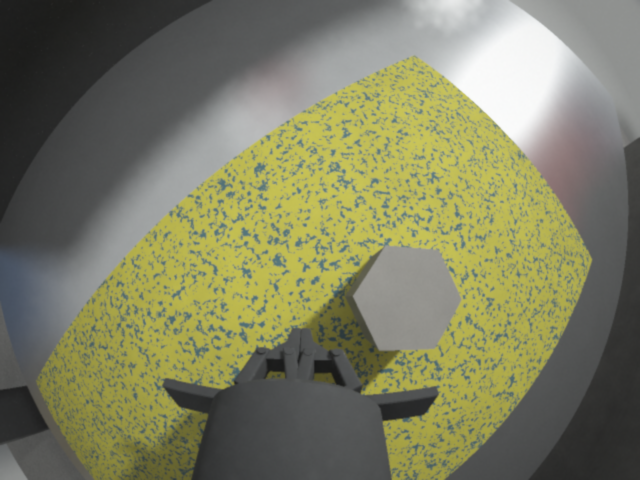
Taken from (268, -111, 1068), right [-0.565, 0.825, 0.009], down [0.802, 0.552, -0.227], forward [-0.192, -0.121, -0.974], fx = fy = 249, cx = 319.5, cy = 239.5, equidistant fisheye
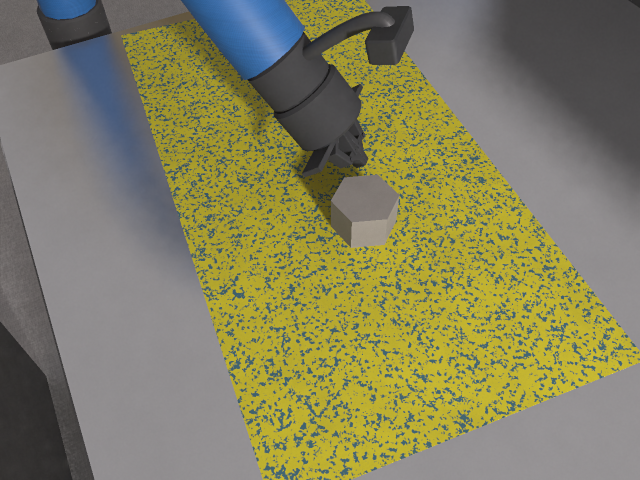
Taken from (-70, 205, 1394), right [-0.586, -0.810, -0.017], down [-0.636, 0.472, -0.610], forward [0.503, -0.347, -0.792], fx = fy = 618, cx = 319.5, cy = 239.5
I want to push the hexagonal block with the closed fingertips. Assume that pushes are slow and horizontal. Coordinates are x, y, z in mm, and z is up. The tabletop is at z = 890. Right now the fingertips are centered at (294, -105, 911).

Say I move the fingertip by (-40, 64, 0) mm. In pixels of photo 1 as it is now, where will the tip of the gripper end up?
(417, 334)

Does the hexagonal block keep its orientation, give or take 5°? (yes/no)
no
